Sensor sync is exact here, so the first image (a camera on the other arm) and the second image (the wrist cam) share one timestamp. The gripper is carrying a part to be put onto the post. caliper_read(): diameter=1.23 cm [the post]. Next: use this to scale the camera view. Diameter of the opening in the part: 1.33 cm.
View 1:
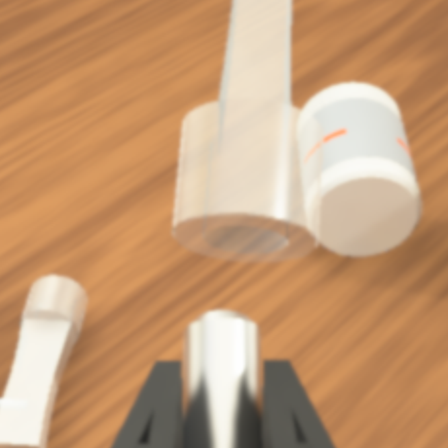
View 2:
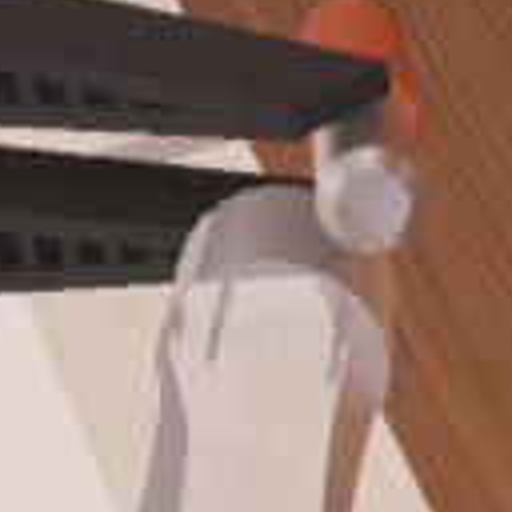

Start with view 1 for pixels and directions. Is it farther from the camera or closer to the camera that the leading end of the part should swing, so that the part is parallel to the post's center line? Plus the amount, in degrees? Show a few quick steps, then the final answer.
Leading end at (245, 240)
30 mm back along its center line: (257, 68)
If it were straight, that would be at (242, 77)
The difference has a component of 9.8 px closer to the camera
At about 3.51 px/mm, that's 9.8 / 3.51 = 2.8 mm
Its tail end leans asin(2.8 / 30) = 5° that way, so its leading end points farther from the camera
So: 5° closer
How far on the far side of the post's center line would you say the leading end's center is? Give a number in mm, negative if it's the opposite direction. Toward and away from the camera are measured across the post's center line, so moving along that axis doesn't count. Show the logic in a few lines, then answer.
View 1: leading end at (245, 240), post at (222, 319)
View 2: leading end at (286, 283), post at (372, 206)
Let g be the gap along the axis, d the offset away from view 1's camera, and s the offset to the right in view 1
s ≈ 3.7 mm
In view 1 it looks 12.3 mm out along the axis: 0.94 g - 0.33 d = 12.3
In view 2 it looks -10.2 mm across the axis (right is positive): 1.0 d + 0.02 s = -10.2
Solving: g = 9.5 mm, d = -10.3 mm
So: -10.3
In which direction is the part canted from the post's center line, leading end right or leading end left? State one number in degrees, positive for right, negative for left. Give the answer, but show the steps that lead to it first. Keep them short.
Leading end at (245, 240)
30 mm back along its center line: (257, 68)
If it were straight, that would be at (242, 77)
The difference has a component of 14.4 px right
At about 6.01 px/mm, that's 14.4 / 6.01 = 2.4 mm
Its tail end leans asin(2.4 / 30) = 5° that way, so its leading end points left
So: -5
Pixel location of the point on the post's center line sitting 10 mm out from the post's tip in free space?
(222, 262)
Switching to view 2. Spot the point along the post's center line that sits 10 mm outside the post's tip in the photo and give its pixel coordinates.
(377, 236)
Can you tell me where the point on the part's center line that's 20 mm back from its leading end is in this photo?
(270, 375)
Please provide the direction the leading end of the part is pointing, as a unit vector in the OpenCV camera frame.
[0.09, -0.47, 0.88]
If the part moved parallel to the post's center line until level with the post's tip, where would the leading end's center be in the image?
(285, 254)
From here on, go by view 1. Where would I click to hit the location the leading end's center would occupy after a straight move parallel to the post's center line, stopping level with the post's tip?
(245, 296)
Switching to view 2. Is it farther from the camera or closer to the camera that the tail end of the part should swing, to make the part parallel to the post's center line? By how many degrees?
5° closer
